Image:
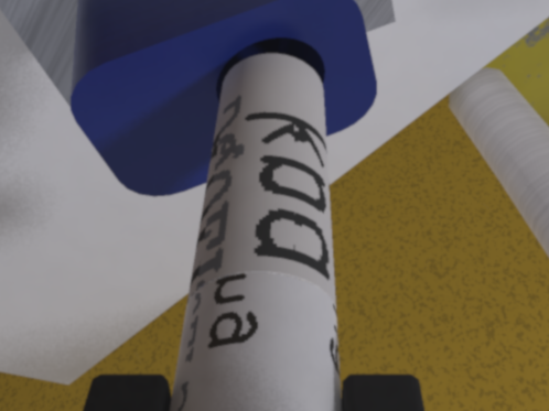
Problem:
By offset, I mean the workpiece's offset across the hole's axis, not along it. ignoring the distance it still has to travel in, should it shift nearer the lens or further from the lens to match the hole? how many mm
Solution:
further from the lens, 1.8 mm

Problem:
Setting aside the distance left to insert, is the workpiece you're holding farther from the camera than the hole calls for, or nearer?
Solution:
Nearer

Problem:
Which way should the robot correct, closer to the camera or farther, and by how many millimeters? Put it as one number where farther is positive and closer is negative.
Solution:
+1.8 mm

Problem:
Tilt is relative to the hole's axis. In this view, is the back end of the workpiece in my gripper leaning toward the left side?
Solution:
Yes

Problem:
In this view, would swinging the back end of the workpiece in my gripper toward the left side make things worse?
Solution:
Yes

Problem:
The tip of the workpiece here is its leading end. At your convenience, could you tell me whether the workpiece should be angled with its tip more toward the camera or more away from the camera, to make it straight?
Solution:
Toward

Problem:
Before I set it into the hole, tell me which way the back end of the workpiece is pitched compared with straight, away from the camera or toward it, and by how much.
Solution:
Toward the camera by 4.4°
